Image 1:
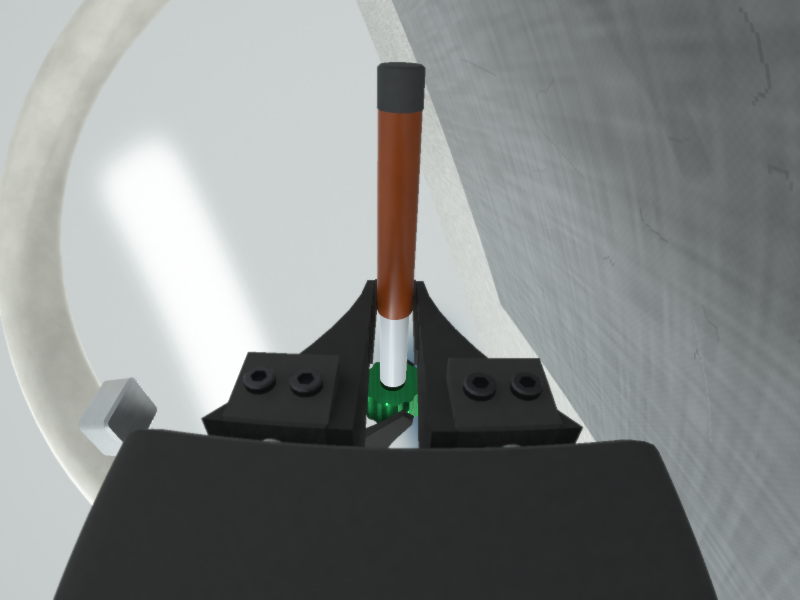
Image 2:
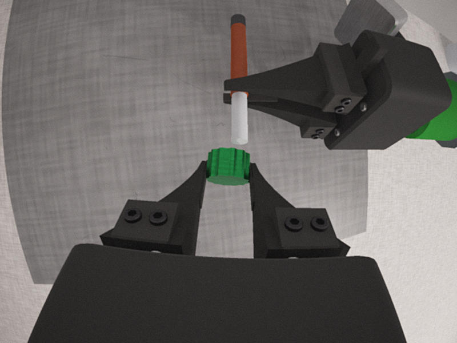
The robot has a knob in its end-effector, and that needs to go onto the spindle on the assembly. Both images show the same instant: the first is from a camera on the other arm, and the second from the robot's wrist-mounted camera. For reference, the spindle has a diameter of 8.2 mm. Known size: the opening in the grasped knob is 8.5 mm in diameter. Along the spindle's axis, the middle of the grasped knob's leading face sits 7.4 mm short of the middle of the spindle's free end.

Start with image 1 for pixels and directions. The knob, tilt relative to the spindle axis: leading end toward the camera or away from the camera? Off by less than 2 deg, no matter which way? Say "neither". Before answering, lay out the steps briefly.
Leading end at (392, 381)
10 mm back along its center line: (392, 399)
If it were straight, that would be at (392, 400)
The difference has a component of 1.1 px away from the camera
At about 2.13 px/mm, that's 1.1 / 2.13 = 0.5 mm
Its rear end leans asin(0.5 / 10) = 3° that way, so its leading end points toward the camera
Answer: Toward
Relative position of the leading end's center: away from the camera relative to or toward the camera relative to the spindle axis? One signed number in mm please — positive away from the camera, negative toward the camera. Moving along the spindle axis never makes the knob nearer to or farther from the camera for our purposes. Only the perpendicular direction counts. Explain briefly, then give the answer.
Image 1: leading end at (392, 381), spindle at (392, 377)
Image 2: leading end at (229, 155), spindle at (239, 141)
Let g be the gap along the axis, d the offset away from image 1's camera, and s the offset to the right in image 1
s ≈ -0.1 mm
In image 1 it looks 1.4 mm out along the axis: 0.69 g - 0.73 d = 1.4
In image 2 it looks -5.1 mm across the axis (right is positive): -1.0 d - 0.09 s = -5.1
Solving: g = 7.4 mm, d = 5.1 mm
Answer: 5.1
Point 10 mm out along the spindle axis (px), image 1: (392, 397)
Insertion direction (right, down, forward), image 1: [0.02, -0.81, -0.59]
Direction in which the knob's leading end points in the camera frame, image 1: [0.02, -0.78, -0.63]
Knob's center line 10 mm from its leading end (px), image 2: (228, 174)
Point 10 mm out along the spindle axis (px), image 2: (239, 160)
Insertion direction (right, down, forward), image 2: [0.01, -0.96, 0.28]
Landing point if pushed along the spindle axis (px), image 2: (229, 141)
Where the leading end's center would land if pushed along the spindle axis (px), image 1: (393, 366)
